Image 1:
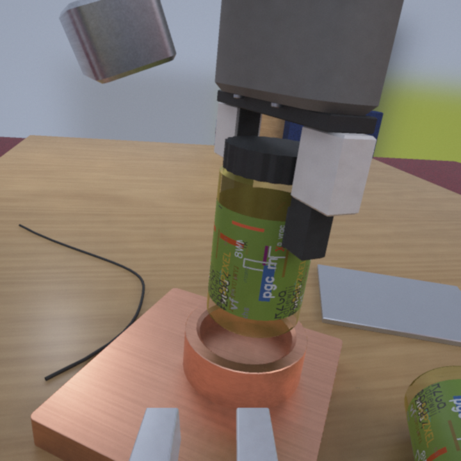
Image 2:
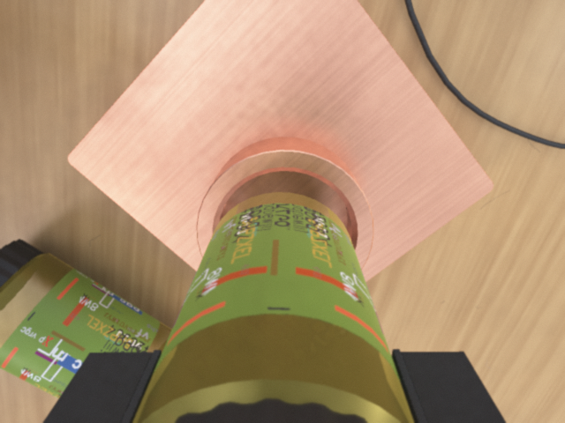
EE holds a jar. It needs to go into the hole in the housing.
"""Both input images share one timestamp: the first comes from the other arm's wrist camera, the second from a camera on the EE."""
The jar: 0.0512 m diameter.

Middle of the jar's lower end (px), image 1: x=252, y=310
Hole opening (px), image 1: x=246, y=329
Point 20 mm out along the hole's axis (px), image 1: x=250, y=299
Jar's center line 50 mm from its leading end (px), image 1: x=264, y=227
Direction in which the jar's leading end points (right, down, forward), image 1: [-0.11, 0.92, 0.38]
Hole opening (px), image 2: x=285, y=237
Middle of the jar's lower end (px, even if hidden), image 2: x=281, y=256
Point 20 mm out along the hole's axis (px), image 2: x=284, y=263
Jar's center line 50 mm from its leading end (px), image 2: x=277, y=365
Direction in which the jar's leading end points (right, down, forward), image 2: [0.00, -0.38, 0.92]
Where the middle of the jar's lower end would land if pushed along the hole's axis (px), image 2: x=281, y=240
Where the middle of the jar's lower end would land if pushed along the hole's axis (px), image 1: x=249, y=330
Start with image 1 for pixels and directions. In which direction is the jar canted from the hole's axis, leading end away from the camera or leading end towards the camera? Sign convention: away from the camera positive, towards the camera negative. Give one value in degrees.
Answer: -0.3
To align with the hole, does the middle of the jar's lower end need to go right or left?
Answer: Left
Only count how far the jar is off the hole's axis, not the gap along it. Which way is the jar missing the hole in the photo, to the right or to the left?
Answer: It's missing it to the right.
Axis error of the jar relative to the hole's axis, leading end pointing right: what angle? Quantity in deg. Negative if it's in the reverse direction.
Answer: -0.4
